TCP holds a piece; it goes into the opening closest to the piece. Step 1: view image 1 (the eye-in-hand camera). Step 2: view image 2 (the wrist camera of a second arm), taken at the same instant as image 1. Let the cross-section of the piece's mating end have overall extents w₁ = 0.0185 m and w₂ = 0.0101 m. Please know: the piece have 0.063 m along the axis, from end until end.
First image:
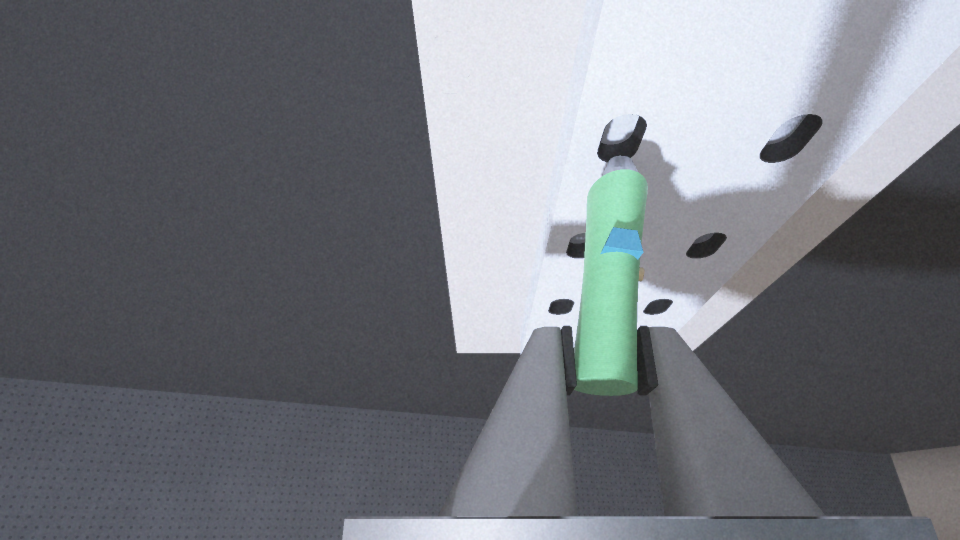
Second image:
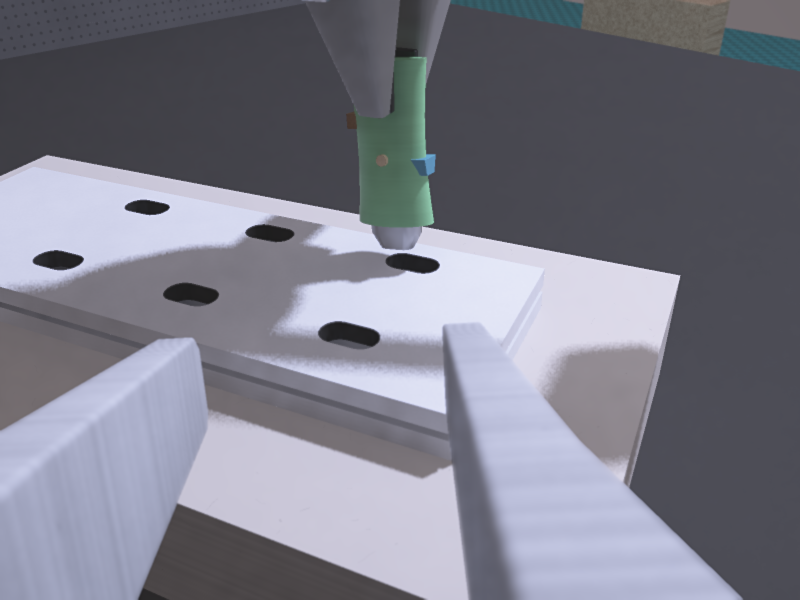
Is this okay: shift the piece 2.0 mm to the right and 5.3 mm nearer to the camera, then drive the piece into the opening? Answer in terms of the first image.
No. Tilt the piece's tail end 11.0° to the right and 3.4° nearer to the camera, pivoting on its leading end. Then make that move, and slide it straight in.
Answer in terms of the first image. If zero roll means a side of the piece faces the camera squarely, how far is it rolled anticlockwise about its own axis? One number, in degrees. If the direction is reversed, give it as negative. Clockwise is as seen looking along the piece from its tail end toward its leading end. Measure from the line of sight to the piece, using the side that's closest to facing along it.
-11.5
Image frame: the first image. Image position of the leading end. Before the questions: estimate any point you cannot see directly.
(618, 167)
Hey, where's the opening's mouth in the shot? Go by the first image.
(621, 140)
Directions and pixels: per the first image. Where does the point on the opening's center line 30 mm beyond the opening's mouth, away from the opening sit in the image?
(636, 229)
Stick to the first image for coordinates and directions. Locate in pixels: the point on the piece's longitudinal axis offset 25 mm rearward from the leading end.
(612, 245)
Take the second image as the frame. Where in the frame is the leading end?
(397, 246)
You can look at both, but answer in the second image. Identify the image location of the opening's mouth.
(412, 263)
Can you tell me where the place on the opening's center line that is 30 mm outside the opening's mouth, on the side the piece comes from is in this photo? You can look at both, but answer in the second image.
(411, 184)
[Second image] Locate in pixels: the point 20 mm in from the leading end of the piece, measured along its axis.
(394, 191)
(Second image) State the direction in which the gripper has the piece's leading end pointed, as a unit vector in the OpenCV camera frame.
[0.06, 0.93, 0.36]
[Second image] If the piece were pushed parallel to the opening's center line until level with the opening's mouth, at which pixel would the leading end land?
(398, 259)
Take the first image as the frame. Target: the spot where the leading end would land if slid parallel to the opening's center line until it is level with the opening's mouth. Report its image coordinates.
(616, 153)
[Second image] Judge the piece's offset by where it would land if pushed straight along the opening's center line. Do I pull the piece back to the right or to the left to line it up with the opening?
right
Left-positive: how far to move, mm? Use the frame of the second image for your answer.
-5.1 mm
